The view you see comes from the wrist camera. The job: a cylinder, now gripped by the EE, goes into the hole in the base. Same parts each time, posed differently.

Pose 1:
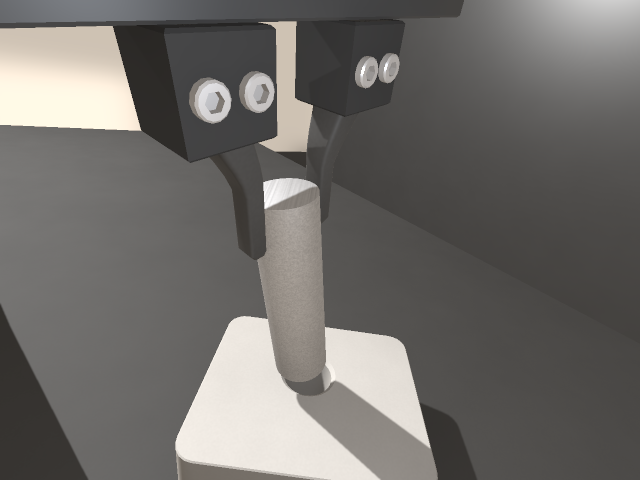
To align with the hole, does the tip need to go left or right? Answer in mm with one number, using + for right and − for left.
3.4
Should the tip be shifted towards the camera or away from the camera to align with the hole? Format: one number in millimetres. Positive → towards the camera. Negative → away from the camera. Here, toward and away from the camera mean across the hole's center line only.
-5.2
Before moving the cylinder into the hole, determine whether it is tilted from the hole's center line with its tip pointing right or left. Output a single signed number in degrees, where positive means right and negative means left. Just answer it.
9
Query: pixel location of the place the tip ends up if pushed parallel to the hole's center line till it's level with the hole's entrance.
(297, 382)
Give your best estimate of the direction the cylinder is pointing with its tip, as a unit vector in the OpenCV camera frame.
[0.03, 0.83, 0.55]

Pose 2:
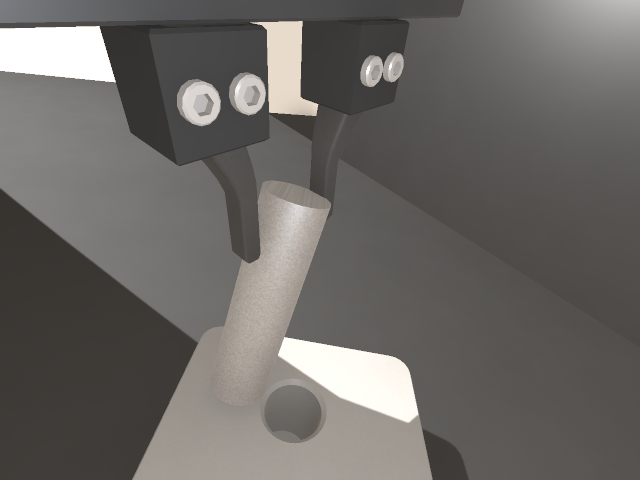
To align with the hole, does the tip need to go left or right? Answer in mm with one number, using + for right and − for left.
18.4
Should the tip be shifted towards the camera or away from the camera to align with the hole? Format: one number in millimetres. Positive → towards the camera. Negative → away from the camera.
5.3
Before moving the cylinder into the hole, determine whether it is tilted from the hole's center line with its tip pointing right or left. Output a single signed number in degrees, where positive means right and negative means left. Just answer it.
-8
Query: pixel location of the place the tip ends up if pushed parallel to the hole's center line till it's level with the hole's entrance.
(238, 385)
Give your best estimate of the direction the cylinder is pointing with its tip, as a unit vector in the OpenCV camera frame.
[-0.31, 0.88, 0.36]

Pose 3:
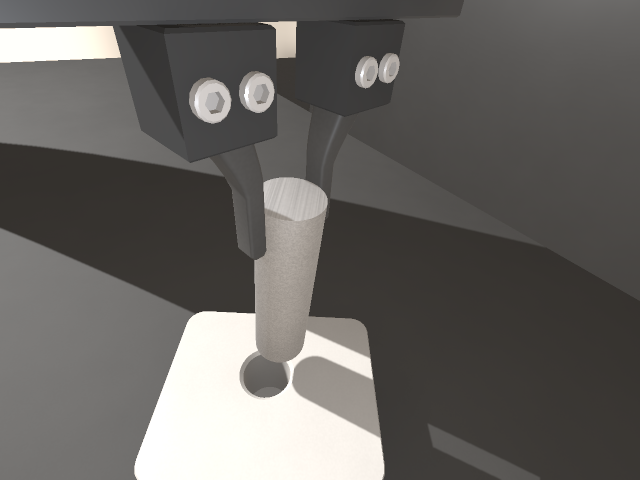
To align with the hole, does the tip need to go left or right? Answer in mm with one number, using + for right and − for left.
-5.1
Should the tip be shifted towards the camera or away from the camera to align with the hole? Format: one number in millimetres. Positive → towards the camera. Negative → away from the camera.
4.4
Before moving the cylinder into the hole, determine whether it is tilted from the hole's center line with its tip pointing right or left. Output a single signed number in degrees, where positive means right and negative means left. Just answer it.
-2
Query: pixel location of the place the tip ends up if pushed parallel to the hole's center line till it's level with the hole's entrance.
(279, 361)
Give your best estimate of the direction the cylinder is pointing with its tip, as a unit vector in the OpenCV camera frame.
[-0.12, 0.73, 0.67]

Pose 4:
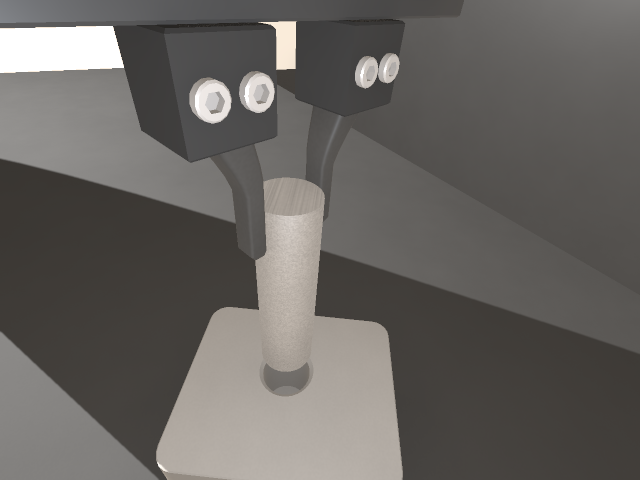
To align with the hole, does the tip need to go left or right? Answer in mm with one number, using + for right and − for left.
0.0
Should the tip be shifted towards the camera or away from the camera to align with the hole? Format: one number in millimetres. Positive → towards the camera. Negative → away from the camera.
0.0
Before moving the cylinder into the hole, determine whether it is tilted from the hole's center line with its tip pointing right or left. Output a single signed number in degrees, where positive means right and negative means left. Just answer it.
0
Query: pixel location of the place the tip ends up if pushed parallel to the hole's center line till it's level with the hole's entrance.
(286, 369)
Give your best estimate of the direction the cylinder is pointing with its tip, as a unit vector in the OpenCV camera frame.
[-0.07, 0.78, 0.62]

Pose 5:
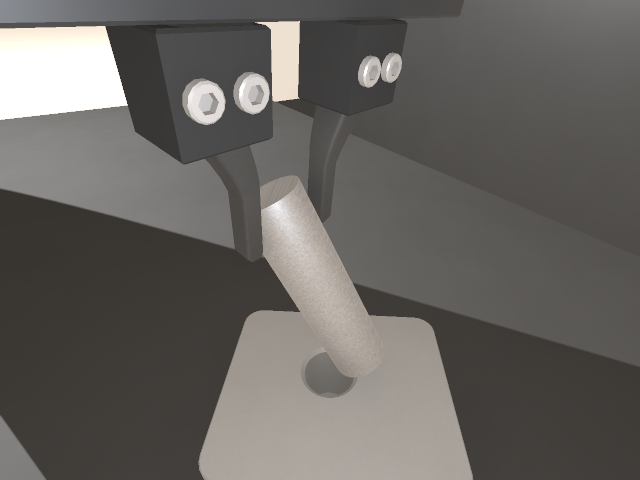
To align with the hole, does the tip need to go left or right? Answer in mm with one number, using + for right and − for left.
-10.1
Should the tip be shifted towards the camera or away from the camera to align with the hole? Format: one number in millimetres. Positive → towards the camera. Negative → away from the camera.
-0.1
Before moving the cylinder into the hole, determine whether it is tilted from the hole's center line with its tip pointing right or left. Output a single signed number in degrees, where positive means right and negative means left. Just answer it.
24
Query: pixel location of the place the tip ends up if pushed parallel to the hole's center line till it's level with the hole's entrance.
(357, 373)
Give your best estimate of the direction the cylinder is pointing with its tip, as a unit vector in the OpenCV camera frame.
[0.41, 0.78, 0.47]

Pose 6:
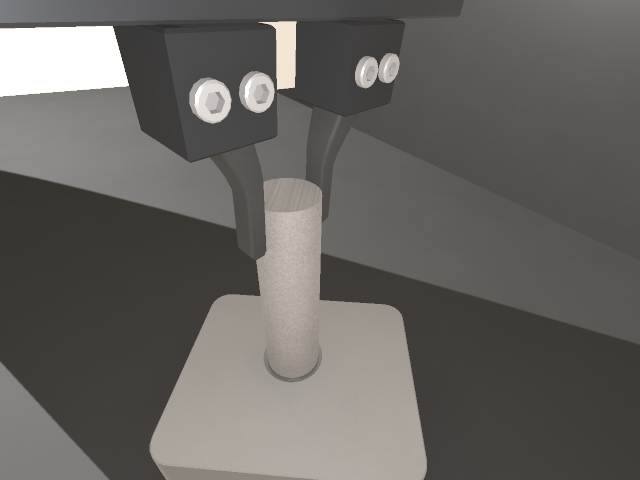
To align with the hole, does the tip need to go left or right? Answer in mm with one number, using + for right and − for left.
-0.1
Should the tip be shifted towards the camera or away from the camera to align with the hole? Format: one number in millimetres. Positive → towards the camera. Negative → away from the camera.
-0.1
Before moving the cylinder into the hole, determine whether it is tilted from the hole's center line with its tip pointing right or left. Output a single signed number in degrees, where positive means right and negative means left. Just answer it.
0
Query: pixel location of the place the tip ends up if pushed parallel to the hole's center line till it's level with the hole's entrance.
(293, 355)
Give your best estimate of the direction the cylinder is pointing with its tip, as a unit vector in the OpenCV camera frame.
[-0.02, 0.81, 0.58]

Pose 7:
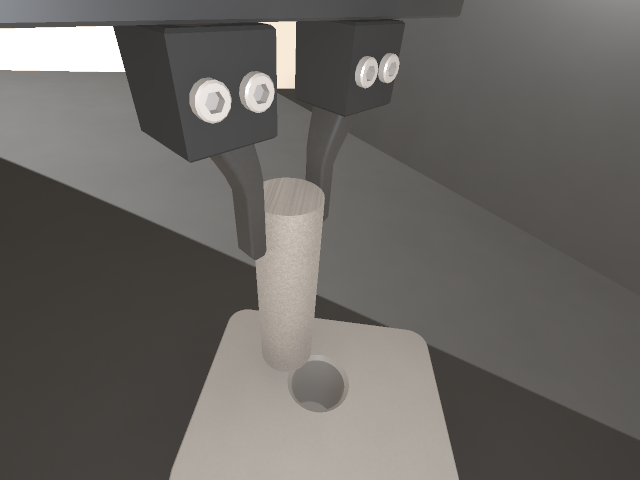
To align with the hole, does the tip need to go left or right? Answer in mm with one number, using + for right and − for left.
12.5
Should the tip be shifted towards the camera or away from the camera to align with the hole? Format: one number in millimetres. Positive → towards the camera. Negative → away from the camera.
10.4
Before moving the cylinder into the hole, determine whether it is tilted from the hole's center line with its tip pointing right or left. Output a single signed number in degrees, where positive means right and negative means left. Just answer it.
2
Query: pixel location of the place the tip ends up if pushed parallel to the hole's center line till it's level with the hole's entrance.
(286, 350)
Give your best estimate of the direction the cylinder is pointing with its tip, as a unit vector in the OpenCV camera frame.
[-0.07, 0.78, 0.62]
